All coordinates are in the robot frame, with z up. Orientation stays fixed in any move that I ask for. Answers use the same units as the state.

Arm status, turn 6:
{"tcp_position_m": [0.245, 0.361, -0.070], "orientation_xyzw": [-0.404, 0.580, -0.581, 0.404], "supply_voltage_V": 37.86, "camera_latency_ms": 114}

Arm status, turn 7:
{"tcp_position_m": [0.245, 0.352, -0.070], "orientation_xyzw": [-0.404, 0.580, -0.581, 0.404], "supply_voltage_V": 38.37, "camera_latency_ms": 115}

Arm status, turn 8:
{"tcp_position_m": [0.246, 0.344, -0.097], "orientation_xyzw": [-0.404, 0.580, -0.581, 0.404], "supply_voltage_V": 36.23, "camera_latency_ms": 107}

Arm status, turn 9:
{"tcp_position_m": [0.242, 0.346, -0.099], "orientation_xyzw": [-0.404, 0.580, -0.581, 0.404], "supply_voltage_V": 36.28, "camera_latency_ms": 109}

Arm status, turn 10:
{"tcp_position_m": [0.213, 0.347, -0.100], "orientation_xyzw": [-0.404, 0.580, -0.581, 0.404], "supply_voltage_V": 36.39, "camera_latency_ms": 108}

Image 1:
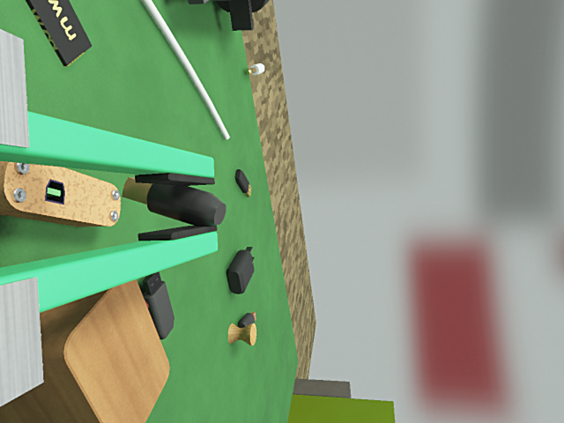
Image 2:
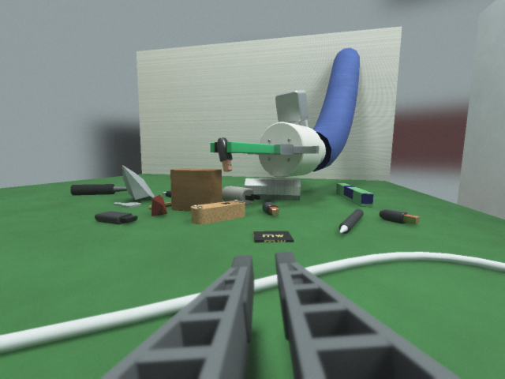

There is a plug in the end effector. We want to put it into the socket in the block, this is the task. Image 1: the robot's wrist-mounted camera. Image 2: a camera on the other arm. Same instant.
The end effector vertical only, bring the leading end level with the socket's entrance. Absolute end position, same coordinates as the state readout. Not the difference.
[0.213, 0.347, -0.136]

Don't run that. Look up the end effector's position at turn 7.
[0.245, 0.352, -0.070]

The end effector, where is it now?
[0.213, 0.347, -0.100]
